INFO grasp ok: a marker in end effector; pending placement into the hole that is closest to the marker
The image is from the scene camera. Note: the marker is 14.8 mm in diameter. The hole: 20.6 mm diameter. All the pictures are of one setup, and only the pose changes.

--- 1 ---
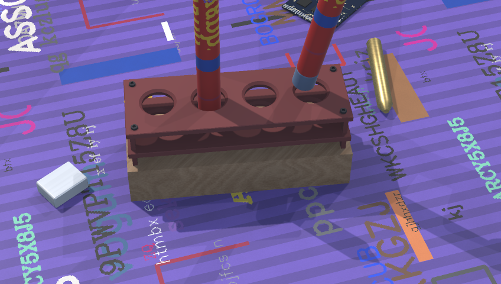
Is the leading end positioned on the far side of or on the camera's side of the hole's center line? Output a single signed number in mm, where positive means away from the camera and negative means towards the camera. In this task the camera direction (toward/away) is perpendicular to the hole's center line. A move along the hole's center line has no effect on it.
1.8
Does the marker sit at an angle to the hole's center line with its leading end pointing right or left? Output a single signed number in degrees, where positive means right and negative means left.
-10
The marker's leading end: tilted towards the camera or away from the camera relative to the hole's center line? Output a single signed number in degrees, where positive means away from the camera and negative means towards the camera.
7

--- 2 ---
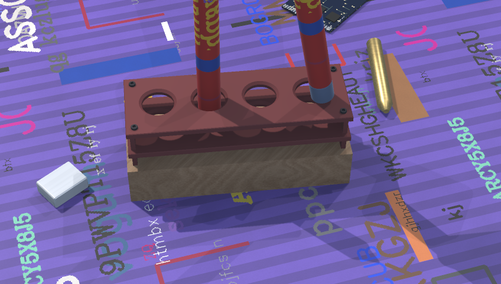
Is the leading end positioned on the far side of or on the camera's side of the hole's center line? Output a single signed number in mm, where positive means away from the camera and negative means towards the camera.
-5.6
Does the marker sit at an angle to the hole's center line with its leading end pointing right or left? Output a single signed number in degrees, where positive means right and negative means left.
9
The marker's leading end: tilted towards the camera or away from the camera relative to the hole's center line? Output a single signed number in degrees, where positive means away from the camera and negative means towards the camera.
4

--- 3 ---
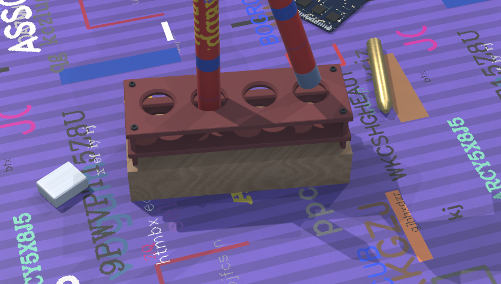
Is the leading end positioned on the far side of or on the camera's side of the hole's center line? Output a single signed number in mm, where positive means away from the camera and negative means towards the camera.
0.7
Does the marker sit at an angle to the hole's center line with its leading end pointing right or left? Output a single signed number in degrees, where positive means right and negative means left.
16
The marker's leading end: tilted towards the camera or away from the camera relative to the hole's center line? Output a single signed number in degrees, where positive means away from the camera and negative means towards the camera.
4
